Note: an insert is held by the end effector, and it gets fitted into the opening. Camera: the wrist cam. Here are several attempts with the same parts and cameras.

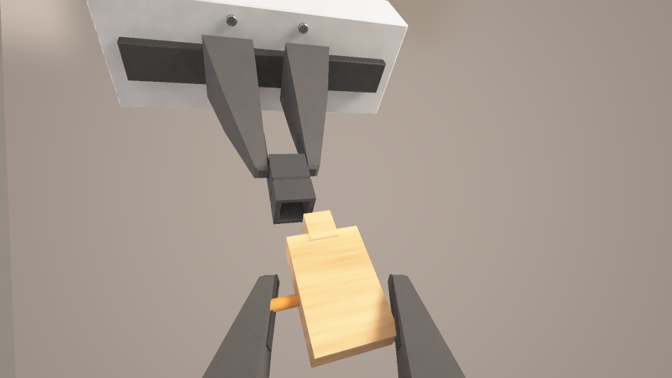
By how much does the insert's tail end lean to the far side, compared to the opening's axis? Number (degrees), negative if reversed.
-0.8

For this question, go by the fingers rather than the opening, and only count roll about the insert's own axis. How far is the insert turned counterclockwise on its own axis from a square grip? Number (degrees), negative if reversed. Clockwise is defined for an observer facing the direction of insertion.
-8.9

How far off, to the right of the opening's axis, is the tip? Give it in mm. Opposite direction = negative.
7

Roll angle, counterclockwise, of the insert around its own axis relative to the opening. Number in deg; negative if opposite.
3.0

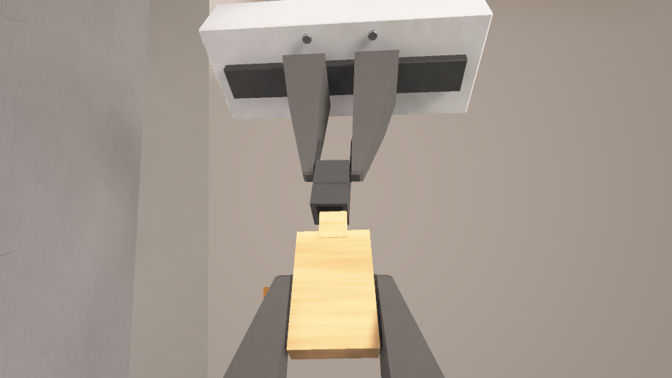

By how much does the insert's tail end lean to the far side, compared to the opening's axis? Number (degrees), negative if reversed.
-2.6

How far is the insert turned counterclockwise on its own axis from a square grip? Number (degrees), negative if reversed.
2.7

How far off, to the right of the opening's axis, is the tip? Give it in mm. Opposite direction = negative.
2

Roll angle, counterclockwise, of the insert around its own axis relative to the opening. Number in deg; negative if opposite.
-2.2

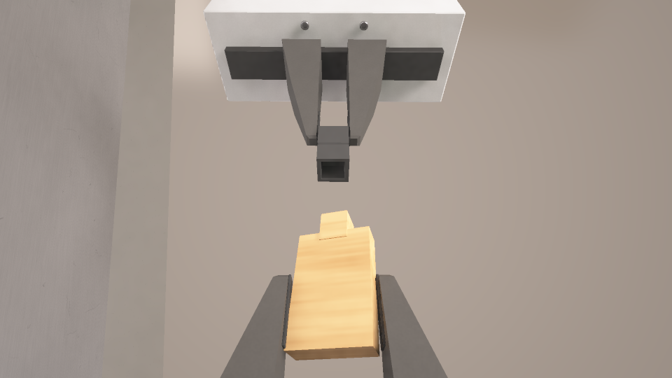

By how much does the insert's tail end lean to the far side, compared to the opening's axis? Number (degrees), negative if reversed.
-0.5

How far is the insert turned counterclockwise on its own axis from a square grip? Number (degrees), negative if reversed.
16.7

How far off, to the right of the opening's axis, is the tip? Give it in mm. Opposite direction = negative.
2

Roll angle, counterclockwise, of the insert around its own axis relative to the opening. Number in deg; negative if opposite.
16.7

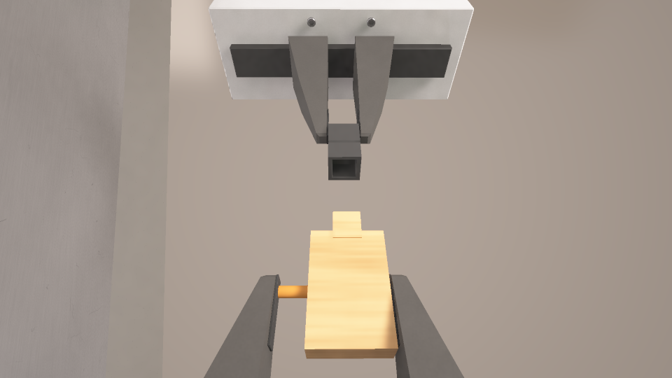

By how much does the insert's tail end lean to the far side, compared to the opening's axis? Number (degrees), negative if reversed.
0.0

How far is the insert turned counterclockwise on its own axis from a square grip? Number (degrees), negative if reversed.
0.0

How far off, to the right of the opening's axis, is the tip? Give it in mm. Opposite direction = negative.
0

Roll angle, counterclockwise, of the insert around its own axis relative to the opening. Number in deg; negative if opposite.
0.0

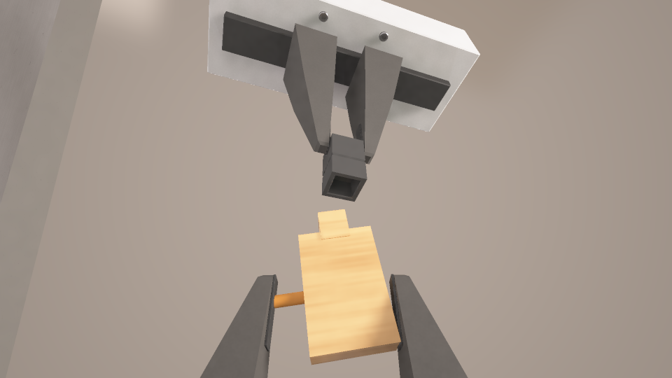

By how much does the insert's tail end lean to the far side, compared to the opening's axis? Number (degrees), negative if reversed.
2.4

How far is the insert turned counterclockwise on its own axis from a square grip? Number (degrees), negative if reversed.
-0.2

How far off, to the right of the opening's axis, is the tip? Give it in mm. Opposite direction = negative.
-5

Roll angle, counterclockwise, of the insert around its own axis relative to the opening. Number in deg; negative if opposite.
17.4

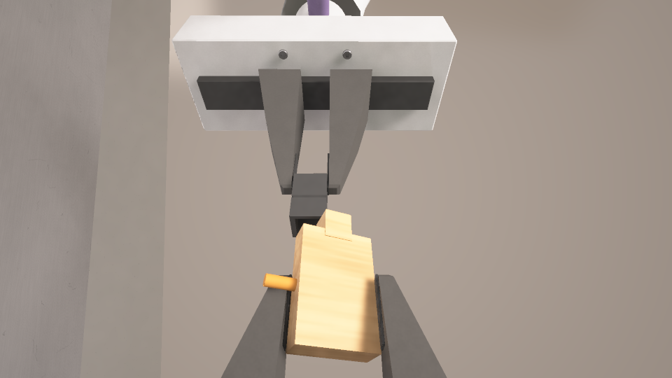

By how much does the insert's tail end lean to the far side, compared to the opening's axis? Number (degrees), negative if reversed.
0.0

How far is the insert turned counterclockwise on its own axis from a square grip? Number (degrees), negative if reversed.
-21.9

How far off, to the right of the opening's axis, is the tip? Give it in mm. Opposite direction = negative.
9

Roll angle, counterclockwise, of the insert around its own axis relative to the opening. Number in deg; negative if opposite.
-21.9

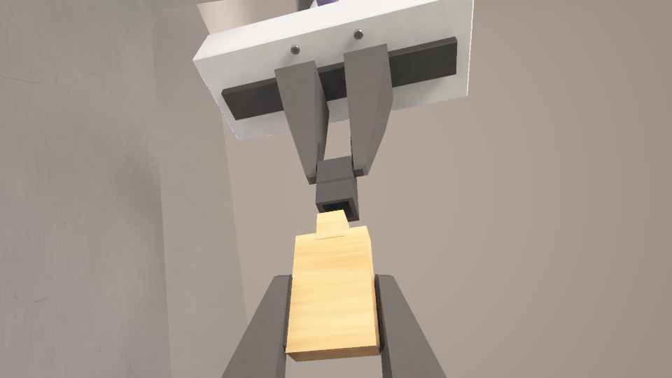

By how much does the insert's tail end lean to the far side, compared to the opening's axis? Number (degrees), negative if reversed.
0.6

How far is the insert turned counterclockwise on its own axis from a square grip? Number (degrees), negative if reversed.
13.9

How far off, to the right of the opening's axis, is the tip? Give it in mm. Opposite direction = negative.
-2

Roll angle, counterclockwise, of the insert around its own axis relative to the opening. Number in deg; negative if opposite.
0.5

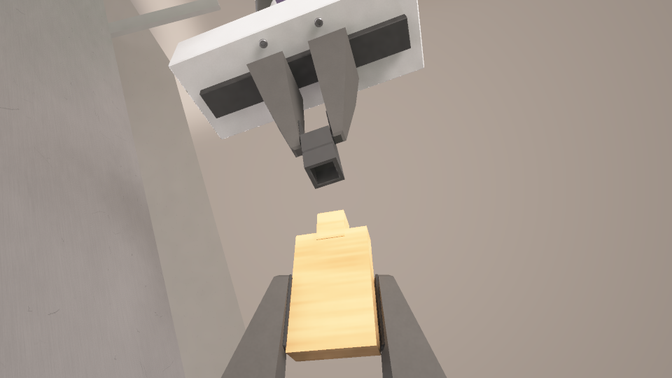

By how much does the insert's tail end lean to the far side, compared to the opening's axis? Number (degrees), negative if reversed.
0.8

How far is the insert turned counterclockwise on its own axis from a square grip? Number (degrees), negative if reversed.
13.6

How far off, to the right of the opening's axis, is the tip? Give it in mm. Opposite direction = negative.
0

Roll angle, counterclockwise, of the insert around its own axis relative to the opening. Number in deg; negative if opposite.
-3.3
